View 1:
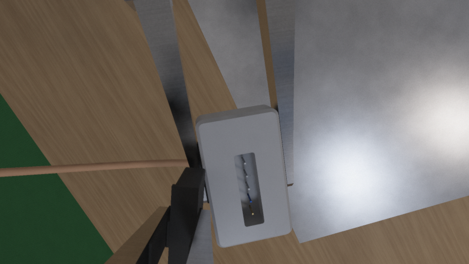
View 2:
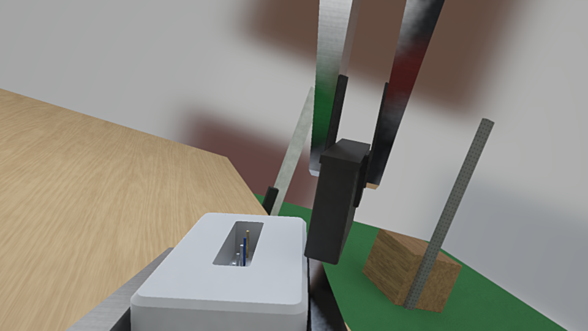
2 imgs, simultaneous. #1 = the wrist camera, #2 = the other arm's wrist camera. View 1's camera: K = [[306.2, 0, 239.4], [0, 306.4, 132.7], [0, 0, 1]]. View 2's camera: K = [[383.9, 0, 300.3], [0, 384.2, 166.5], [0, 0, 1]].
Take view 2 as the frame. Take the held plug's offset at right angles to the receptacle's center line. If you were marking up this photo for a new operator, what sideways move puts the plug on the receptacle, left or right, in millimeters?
Left, 25 mm
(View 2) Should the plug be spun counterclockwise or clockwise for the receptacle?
Counterclockwise
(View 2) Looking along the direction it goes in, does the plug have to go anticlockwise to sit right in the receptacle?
Yes
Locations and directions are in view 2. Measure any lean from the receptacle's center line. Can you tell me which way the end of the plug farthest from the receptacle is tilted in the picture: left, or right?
Right
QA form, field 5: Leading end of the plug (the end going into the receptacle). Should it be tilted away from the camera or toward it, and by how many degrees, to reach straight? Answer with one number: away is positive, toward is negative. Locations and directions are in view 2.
-3°
